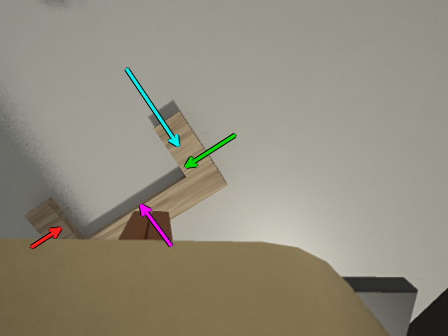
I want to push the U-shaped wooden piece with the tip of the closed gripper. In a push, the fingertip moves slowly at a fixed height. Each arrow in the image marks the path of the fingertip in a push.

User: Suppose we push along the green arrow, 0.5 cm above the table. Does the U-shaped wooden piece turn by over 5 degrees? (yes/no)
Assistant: no
